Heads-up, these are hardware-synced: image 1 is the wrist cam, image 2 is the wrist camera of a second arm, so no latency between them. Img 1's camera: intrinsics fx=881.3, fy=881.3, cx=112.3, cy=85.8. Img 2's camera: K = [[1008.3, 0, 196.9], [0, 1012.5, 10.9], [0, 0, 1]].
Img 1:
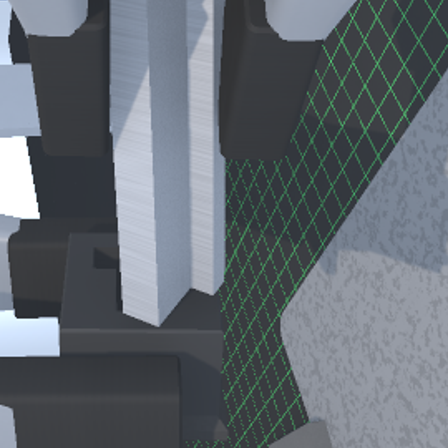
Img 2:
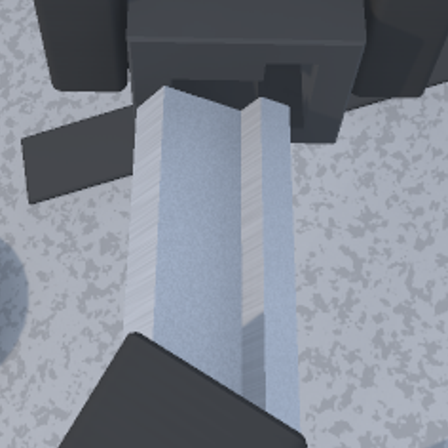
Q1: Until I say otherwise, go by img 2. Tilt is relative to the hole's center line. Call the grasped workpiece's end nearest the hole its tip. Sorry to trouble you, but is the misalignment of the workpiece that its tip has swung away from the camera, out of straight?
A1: Yes
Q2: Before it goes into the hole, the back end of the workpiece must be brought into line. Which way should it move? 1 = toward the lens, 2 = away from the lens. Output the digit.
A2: 2
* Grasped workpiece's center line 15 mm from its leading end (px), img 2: (201, 232)
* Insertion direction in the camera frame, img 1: [0.01, 0.89, 0.45]
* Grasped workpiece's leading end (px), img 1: (163, 292)
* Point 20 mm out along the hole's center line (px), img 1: (141, 177)
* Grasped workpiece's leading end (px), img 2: (203, 114)
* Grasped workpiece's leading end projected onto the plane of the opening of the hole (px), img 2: (203, 111)
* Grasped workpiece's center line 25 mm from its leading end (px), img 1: (159, 163)
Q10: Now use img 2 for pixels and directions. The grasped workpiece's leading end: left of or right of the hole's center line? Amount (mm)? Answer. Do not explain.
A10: Left, 4 mm
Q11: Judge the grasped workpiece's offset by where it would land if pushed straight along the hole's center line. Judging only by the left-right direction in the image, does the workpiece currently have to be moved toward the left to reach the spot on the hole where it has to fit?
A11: No
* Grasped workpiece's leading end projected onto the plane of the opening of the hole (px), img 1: (163, 294)
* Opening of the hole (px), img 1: (140, 277)
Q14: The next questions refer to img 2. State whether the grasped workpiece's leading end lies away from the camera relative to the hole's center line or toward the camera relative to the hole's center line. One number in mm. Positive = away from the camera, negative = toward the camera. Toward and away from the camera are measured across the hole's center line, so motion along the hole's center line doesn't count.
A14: 4
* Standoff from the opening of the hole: 0 mm
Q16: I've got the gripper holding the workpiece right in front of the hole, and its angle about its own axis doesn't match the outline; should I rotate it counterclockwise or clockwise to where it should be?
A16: Rotate it 31° counterclockwise.
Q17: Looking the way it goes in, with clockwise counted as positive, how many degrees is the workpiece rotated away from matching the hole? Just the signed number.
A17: +31
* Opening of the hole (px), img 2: (240, 97)
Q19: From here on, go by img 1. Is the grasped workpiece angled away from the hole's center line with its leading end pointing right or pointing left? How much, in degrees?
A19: Right, 2°
